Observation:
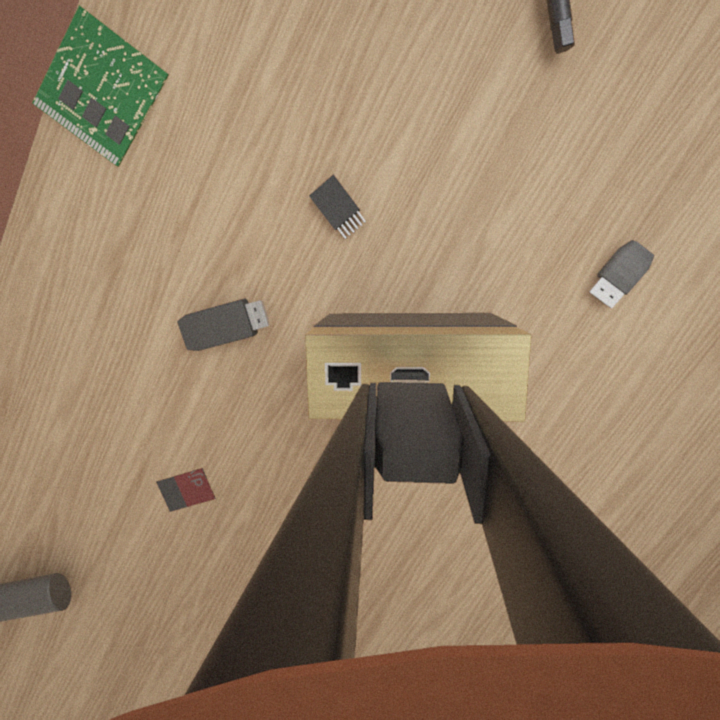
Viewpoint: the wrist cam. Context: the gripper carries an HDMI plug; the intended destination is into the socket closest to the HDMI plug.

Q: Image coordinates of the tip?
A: (409, 386)
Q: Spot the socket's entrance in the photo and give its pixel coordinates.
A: (410, 374)
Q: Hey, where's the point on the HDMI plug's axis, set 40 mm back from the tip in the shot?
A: (418, 449)
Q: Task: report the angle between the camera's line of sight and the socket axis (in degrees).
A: 14°
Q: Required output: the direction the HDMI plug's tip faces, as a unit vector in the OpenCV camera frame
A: [0.05, -0.32, 0.94]
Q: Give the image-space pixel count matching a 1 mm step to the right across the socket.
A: 2.6
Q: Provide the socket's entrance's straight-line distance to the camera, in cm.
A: 16.7 cm
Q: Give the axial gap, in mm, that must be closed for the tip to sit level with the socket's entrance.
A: Can't tell exactly from nearly end-on: roughly 11 to 29 mm. A side view would help.
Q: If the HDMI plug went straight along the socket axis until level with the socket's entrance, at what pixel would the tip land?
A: (406, 368)
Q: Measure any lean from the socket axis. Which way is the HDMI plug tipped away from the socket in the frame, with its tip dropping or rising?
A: rising
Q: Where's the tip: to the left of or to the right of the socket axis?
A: Left
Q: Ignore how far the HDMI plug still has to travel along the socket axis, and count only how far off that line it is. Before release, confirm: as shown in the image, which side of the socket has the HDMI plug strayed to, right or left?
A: Left
